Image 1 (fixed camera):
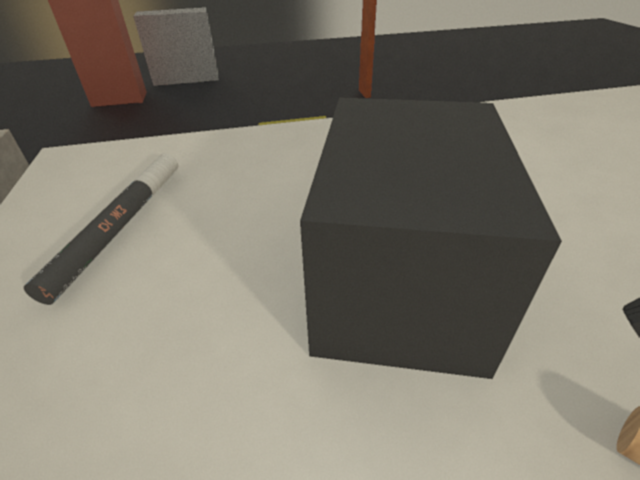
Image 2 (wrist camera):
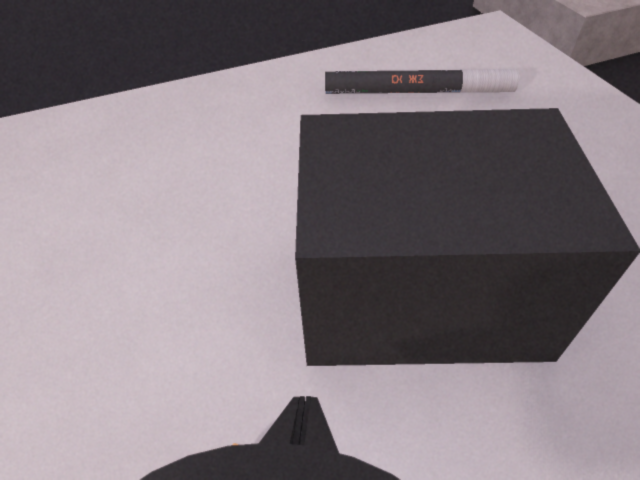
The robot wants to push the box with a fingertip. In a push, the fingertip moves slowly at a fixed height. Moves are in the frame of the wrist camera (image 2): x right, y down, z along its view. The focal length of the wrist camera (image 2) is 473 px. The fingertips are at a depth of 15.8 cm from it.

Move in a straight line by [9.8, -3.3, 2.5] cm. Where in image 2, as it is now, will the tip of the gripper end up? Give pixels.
[560, 300]

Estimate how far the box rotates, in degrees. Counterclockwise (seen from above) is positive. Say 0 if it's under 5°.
7
